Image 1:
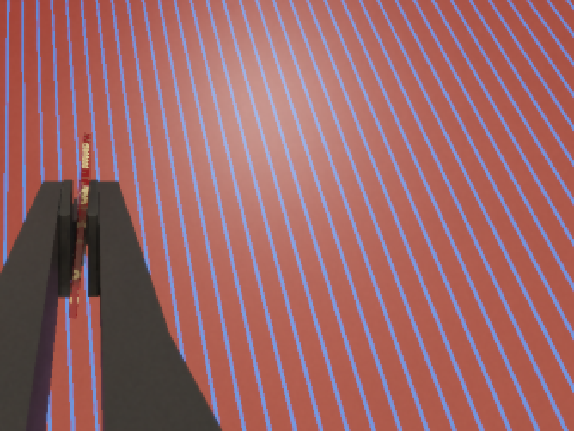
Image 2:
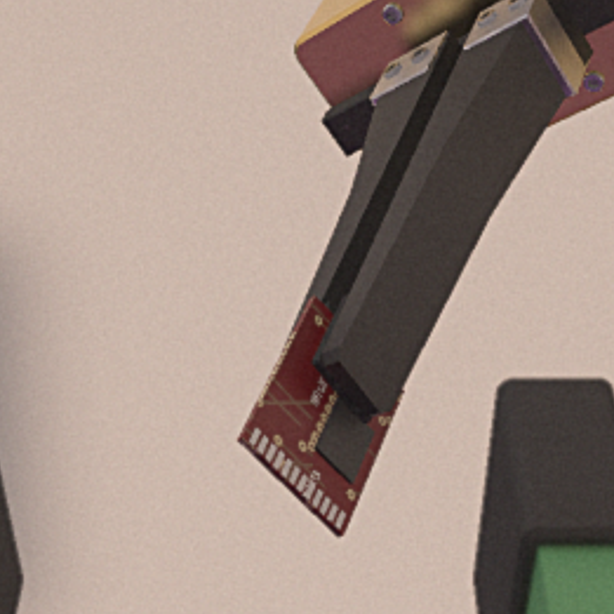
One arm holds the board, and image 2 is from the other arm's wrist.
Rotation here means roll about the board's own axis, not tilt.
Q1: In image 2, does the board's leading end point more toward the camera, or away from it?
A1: toward
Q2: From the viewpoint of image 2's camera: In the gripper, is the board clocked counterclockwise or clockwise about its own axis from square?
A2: counterclockwise
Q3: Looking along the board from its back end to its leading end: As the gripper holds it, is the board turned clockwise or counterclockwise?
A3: clockwise
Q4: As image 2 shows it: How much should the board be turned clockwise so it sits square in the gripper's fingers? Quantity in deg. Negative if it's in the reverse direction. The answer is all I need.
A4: 6
